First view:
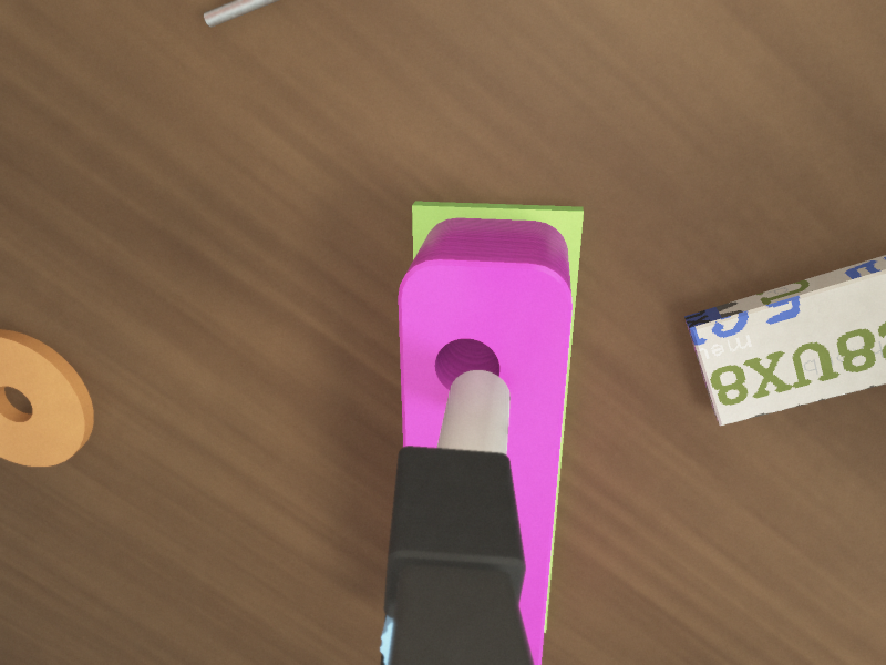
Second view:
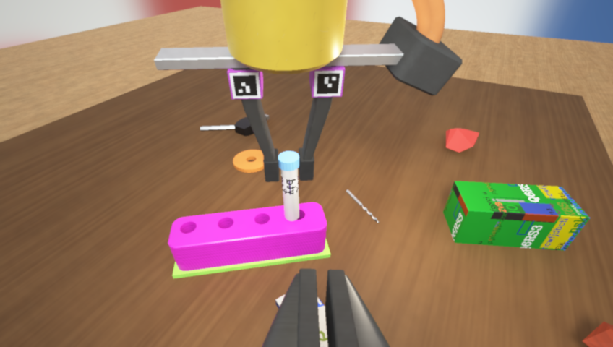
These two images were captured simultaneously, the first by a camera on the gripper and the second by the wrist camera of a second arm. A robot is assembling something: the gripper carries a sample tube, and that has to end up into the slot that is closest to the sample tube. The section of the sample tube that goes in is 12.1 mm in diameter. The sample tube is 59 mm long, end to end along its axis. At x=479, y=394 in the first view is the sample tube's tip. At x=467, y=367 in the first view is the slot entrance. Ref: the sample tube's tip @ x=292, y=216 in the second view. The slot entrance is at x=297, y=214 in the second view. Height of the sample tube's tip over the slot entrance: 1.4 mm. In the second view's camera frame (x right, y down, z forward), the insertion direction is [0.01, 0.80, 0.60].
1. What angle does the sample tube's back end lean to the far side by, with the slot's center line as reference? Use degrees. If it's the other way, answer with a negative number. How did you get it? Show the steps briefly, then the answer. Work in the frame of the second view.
If it were straight, the sample tube would be seen about 46° from end-on
It's seen about 45° from end-on
Its back end leans 46 - 45 = 1° to the near side, so its tip points to the far side
Final answer: -1

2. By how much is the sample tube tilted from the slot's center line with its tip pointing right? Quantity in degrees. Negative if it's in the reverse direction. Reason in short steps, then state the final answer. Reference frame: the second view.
Tip at x=292, y=216
50 mm back along its center line: x=289, y=167
If it were straight, that would be at x=290, y=166
The difference has a component of 1.1 px left
At about 1.38 px/mm, that's 1.1 / 1.38 = 0.8 mm
Its back end leans asin(0.8 / 50) = 1° that way, so its tip points right
Final answer: 1

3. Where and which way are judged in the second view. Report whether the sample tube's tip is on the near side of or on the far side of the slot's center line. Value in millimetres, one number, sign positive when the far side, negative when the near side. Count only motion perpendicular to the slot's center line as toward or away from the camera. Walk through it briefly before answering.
The second view: tip at x=292, y=216, slot at x=297, y=214
The first view: tip at x=479, y=394, slot at x=467, y=367
Let g be the gap along the axis, d the offset away from the second view's camera, and s the offset to the right in the second view
s ≈ -4.6 mm
In the second view it looks -1.4 mm out along the axis: 0.72 g + 0.69 d + 0.01 s = -1.4
In the first view it looks 3.6 mm across the axis (right is positive): -1.0 d - 0.07 s = 3.6
Solving: g = 1.3 mm, d = -3.3 mm
Final answer: -3.3
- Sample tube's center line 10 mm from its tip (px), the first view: x=475, y=422
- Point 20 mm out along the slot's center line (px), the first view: x=454, y=423
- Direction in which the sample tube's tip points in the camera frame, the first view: [0.13, -0.44, 0.89]
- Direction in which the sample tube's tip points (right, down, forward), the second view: [0.03, 0.78, 0.62]
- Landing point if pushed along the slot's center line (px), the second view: x=292, y=217
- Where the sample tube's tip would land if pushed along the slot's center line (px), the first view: x=480, y=390

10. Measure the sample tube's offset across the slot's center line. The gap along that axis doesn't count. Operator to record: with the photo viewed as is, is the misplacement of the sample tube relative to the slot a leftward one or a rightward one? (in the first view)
Rightward
